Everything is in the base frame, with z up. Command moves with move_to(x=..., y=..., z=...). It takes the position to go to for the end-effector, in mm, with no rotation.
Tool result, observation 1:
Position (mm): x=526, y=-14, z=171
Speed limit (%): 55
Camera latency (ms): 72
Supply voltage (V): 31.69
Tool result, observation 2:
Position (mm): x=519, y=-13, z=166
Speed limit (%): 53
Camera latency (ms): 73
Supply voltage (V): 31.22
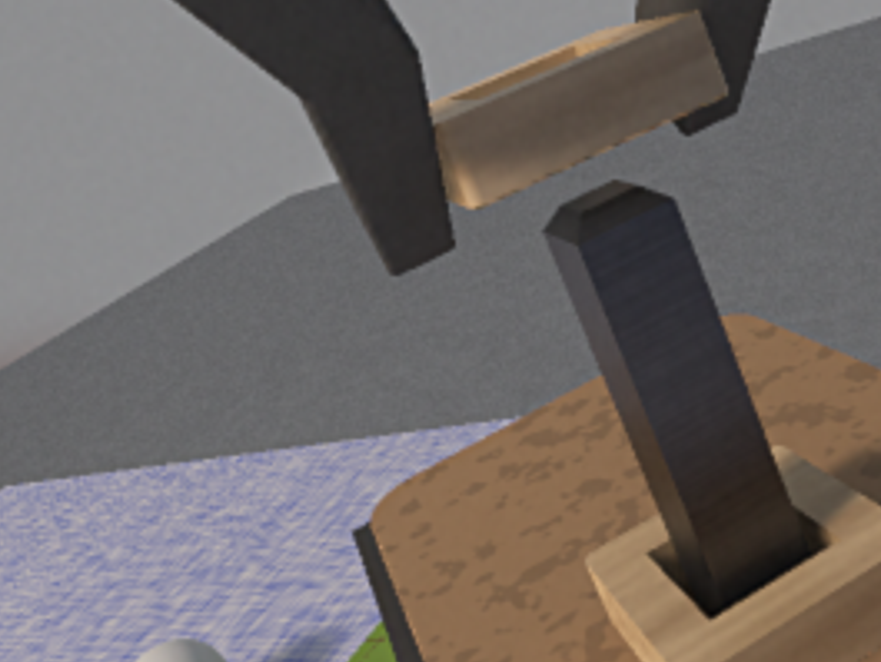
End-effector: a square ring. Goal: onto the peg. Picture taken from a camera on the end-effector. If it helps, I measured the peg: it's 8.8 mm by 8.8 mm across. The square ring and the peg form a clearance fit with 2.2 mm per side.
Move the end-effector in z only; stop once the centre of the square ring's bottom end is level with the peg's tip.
move_to(x=519, y=-13, z=162)
